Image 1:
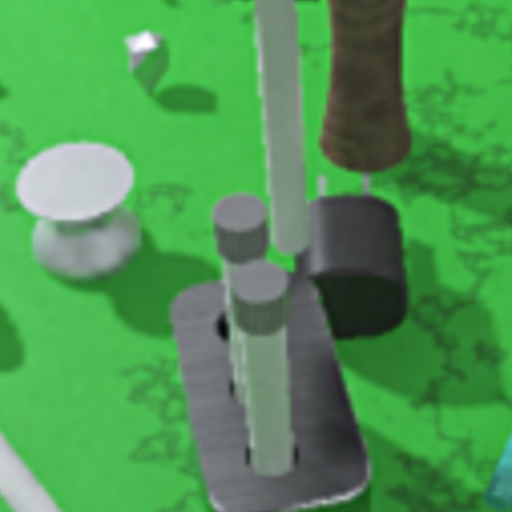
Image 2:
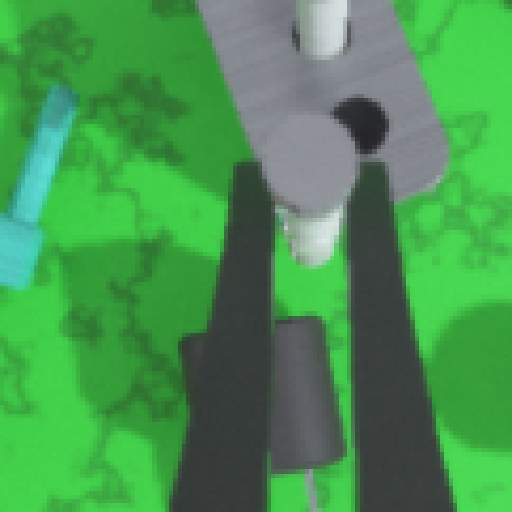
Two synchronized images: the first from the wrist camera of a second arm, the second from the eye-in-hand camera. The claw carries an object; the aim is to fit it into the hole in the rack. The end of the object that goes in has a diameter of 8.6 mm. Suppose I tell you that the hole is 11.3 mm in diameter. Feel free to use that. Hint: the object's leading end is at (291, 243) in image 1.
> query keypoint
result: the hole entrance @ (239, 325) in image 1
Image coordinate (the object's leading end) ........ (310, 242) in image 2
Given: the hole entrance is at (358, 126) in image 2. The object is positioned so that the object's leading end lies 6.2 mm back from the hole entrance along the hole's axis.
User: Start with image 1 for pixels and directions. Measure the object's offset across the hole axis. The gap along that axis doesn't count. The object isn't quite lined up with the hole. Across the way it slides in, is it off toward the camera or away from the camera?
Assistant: away
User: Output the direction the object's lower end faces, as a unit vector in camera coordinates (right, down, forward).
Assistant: [0.03, 0.67, 0.74]
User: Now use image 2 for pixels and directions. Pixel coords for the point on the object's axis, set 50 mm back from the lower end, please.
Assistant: (310, 210)
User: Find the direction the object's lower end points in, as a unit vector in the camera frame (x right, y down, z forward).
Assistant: [0.00, 0.32, 0.95]
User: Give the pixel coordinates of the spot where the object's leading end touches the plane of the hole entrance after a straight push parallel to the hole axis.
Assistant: (311, 245)
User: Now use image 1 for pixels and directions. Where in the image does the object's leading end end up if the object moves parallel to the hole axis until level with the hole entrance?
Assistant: (292, 261)
